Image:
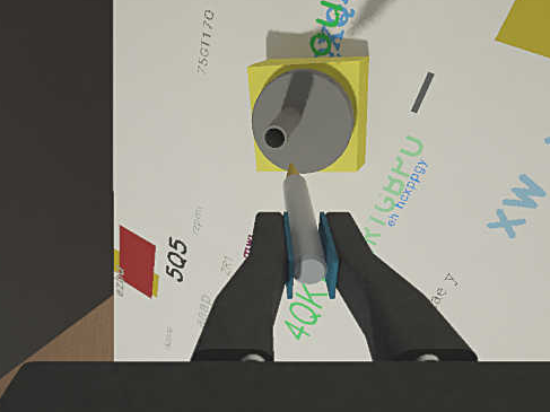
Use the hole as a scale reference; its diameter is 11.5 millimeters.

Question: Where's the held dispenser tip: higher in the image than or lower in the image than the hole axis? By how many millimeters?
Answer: lower, 6.9 mm
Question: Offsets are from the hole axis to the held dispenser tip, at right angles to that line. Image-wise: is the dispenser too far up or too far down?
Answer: Too far down
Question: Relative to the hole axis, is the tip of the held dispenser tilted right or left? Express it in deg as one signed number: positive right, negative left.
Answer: -14
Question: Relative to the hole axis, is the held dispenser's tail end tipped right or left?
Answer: right
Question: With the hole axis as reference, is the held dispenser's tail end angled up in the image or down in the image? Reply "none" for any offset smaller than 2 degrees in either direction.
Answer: none
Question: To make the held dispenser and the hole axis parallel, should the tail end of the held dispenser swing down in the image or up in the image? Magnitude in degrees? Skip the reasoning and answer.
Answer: down, 1 degree
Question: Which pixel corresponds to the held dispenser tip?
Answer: (290, 164)
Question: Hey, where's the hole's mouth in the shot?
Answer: (274, 138)
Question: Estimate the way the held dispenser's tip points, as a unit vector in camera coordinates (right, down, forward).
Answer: [0.01, -0.48, 0.87]
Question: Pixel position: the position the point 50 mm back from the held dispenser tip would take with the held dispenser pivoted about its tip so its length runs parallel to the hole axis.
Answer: (269, 203)
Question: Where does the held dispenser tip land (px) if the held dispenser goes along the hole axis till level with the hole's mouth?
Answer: (297, 151)
